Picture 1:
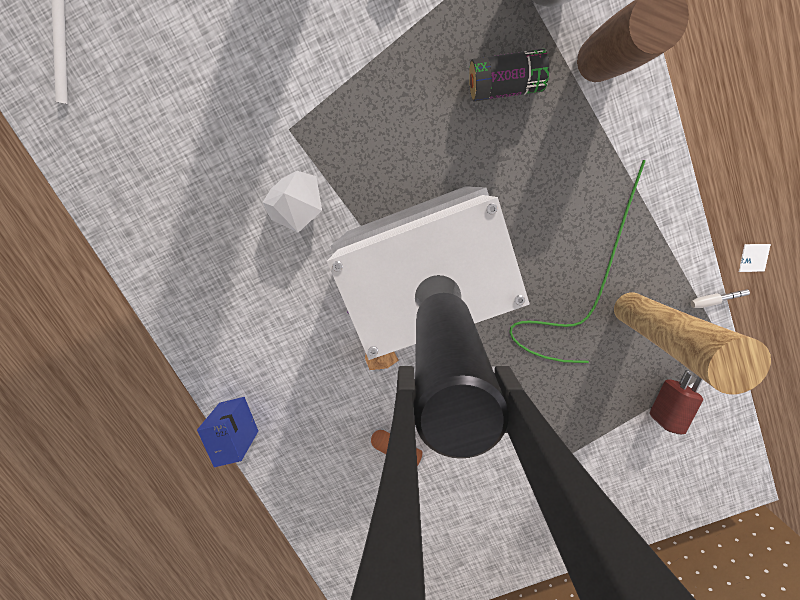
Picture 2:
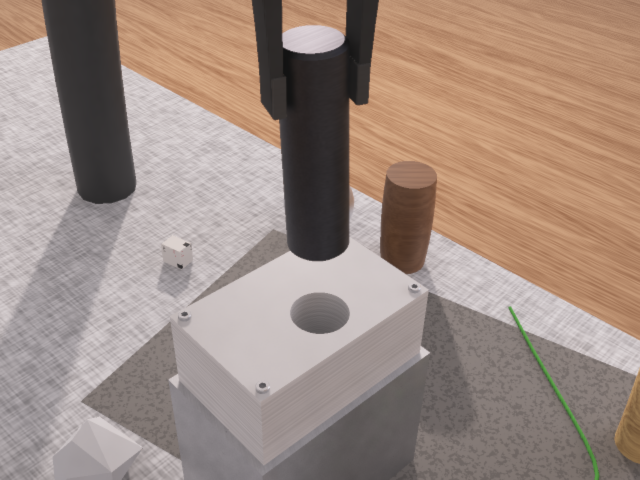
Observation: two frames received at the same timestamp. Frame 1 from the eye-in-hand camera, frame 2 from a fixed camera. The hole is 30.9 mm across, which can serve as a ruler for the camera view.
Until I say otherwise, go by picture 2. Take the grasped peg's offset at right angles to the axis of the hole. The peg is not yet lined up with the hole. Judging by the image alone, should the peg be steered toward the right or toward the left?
Toward the right
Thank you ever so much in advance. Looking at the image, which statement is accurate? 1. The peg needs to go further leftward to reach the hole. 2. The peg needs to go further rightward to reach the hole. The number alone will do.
2
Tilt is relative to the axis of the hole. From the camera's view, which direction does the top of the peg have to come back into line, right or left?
Right
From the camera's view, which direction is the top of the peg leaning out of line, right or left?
Left
